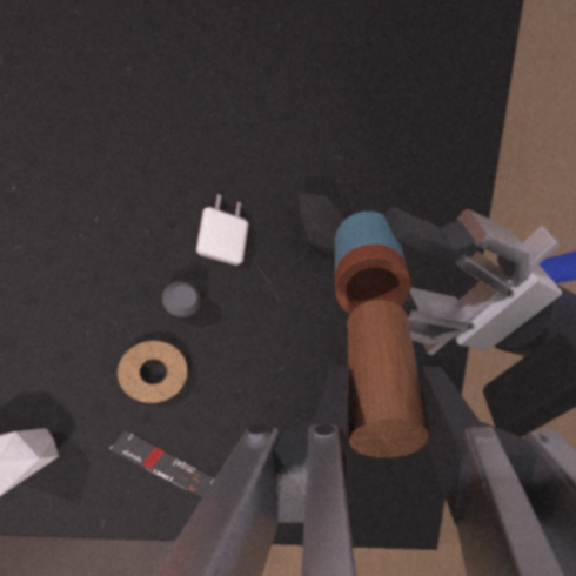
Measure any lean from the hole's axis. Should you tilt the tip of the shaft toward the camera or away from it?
away
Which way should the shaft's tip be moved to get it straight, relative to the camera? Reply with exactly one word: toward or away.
away
